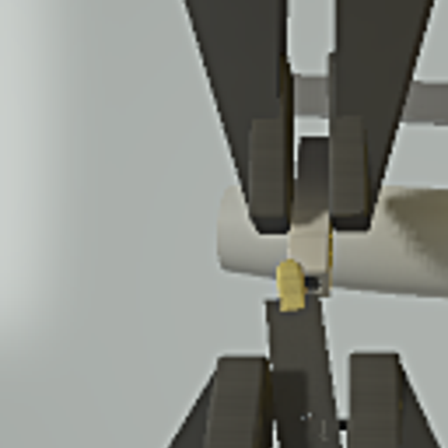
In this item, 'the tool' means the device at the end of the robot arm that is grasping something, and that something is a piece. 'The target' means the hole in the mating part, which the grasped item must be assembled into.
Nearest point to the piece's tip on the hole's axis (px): (305, 316)
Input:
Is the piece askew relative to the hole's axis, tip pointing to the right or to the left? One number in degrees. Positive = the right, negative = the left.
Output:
-8
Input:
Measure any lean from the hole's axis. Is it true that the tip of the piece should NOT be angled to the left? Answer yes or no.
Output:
yes
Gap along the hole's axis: 8.4 mm
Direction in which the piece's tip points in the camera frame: [-0.16, -0.71, 0.68]
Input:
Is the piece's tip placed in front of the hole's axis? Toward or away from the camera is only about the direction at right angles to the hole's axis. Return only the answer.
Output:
Yes
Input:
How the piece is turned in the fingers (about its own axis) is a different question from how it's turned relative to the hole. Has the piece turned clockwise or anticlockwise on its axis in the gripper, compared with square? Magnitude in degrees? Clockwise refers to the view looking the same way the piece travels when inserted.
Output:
Unclear from this view: somewhere between 40° clockwise and 5° anticlockwise. A closer look or another angle would help.
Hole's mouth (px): (308, 285)
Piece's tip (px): (288, 263)
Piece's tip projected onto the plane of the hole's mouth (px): (291, 231)
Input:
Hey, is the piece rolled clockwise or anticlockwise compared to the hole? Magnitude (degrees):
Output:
Can't tell exactly from this view: probably between 36° clockwise and 9° anticlockwise. A closer look or another angle would help.
